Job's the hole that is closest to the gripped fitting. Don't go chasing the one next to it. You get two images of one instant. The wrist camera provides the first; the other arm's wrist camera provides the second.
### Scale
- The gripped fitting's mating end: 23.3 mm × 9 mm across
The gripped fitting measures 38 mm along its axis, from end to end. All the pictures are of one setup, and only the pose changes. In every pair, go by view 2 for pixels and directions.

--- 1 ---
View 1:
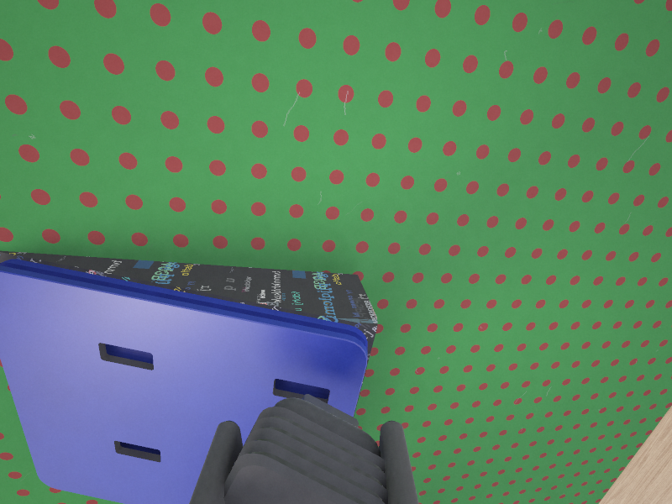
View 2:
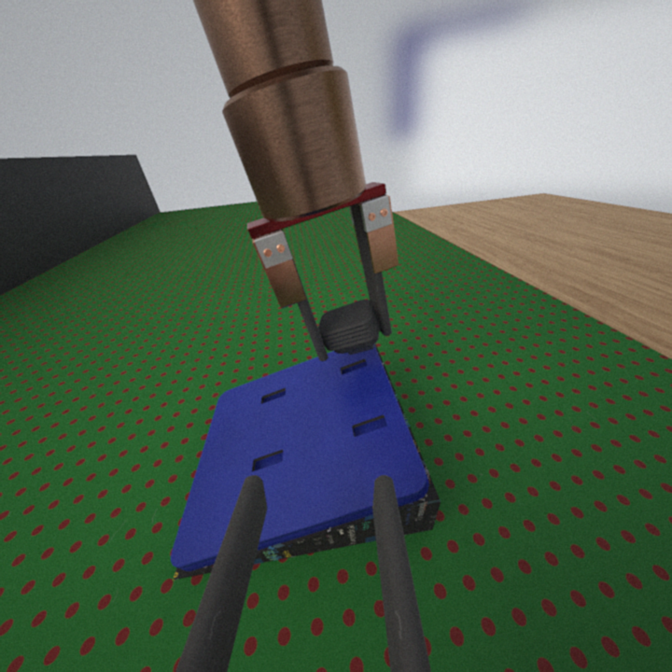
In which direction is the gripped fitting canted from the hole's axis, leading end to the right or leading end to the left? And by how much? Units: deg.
Right, 6 degrees

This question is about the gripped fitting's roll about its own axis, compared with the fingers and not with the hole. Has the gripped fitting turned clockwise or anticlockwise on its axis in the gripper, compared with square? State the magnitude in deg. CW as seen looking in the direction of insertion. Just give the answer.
Clockwise, 25 degrees

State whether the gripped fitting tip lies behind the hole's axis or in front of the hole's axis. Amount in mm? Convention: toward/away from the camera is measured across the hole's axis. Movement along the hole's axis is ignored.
Behind, 4 mm

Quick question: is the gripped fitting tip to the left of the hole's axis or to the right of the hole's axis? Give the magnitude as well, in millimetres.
Right, 13 mm
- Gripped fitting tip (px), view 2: (361, 348)
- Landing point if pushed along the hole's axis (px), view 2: (365, 358)

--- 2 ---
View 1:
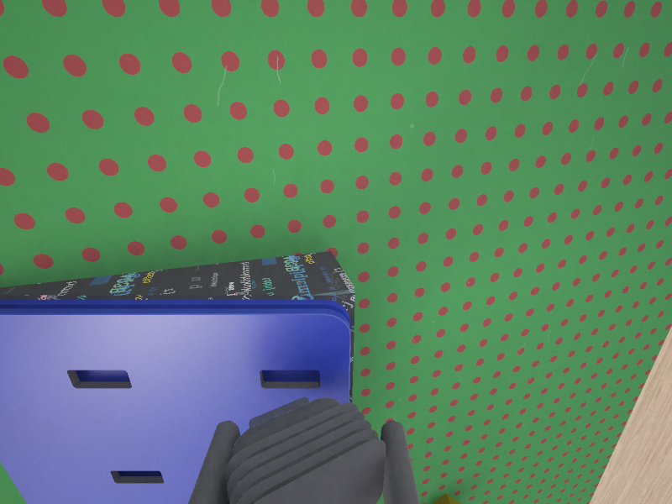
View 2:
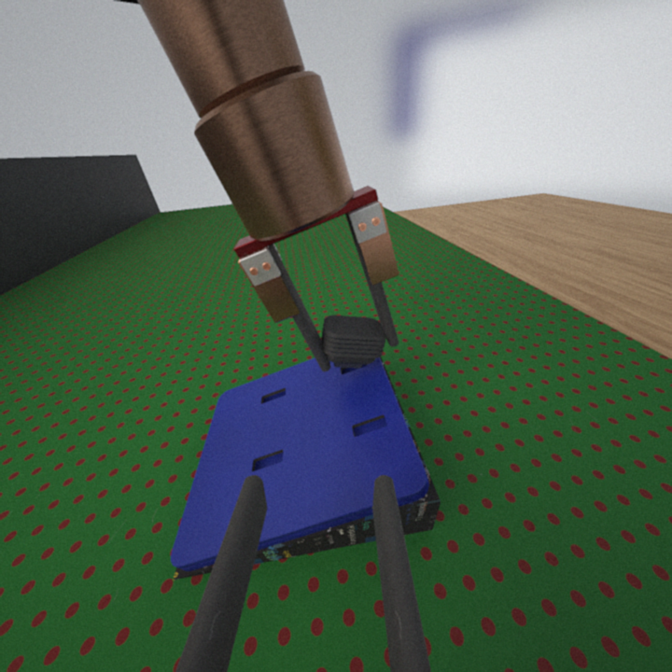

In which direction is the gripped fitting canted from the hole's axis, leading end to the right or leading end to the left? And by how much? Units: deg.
Left, 29 degrees

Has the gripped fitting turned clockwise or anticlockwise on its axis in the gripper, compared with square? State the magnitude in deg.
0 degrees

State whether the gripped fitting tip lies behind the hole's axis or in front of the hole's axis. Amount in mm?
In front, 7 mm

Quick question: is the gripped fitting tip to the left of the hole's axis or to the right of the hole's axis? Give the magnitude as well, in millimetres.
Left, 4 mm
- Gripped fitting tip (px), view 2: (347, 364)
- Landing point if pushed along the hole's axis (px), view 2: (351, 373)
